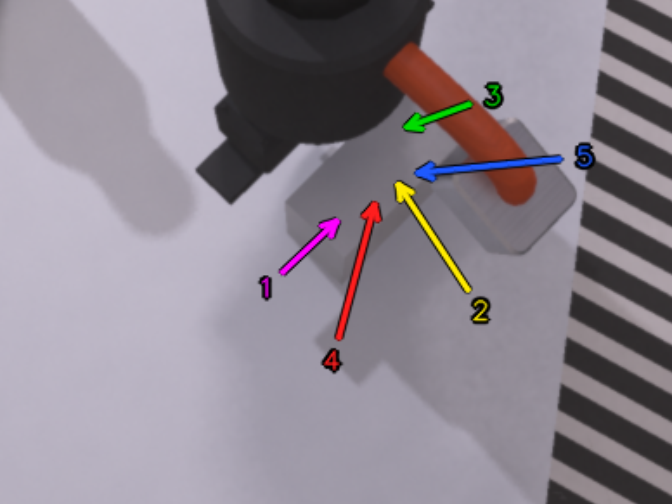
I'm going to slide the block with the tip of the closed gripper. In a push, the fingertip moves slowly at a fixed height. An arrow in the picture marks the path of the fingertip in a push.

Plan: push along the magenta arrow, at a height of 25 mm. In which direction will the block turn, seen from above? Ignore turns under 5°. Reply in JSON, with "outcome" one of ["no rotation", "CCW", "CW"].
{"outcome": "no rotation"}
